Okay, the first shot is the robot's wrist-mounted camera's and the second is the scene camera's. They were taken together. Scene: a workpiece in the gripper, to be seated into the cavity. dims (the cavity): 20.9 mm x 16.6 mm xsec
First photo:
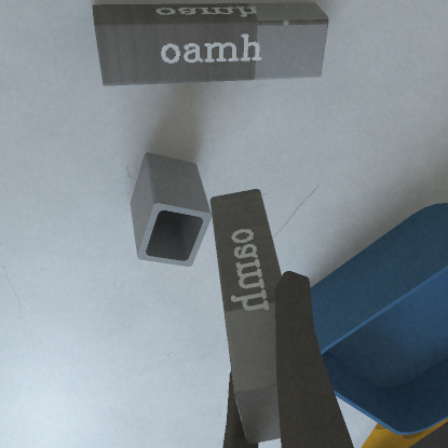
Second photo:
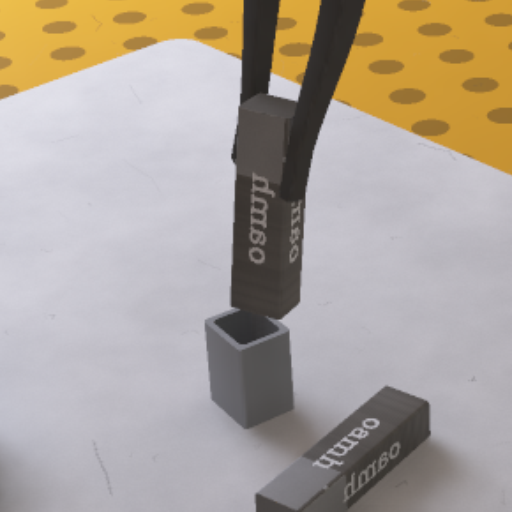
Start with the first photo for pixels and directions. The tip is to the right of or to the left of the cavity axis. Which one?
Right
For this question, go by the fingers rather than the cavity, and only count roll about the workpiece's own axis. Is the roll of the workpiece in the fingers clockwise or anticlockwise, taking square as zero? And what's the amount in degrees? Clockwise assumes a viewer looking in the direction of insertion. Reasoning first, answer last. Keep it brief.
Across its tip, its midline runs from (215, 224) to (264, 214)
Square in the fingers, that would run from (216, 213) to (262, 225)
So it's rolled about 30° anticlockwise
Answer: 30° anticlockwise
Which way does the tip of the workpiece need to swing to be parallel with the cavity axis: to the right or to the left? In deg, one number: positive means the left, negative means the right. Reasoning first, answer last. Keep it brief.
Tip at (239, 219)
50 mm back along its center line: (262, 337)
If it were straight, that would be at (282, 341)
The difference has a component of 19.3 px to the left
At about 4.09 px/mm, that's 19.3 / 4.09 = 4.7 mm
Its back end leans asin(4.7 / 50) = 5° that way, so its tip points to the right
Answer: +5
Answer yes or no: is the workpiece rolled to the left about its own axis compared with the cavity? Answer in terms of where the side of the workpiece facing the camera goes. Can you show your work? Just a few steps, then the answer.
Across its tip, its midline runs from (215, 224) to (264, 214)
Matched to the cavity, that would run from (216, 213) to (262, 225)
So it's rolled about 30° to the left
Answer: Yes
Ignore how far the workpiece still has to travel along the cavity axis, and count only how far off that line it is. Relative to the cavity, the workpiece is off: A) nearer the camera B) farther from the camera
A
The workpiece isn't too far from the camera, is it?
No, it isn't.
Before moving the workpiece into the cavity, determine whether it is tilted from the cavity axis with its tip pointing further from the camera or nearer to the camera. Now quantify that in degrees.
4° further
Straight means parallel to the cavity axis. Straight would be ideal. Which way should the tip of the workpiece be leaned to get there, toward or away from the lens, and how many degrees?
Toward the lens, 4°
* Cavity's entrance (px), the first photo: (174, 236)
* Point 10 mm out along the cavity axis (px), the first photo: (177, 254)
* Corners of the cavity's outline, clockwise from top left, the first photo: (159, 209), (204, 217), (187, 261), (144, 255)
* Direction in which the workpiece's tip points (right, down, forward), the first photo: [-0.14, -0.69, 0.71]
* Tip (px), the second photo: (265, 304)
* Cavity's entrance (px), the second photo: (246, 325)
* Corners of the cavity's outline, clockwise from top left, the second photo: (211, 321), (251, 305), (281, 329), (241, 345)
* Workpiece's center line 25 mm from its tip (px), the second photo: (268, 237)
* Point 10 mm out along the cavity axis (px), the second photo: (244, 301)
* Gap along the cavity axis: 26.4 mm
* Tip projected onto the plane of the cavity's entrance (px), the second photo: (269, 370)
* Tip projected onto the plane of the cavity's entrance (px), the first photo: (223, 172)
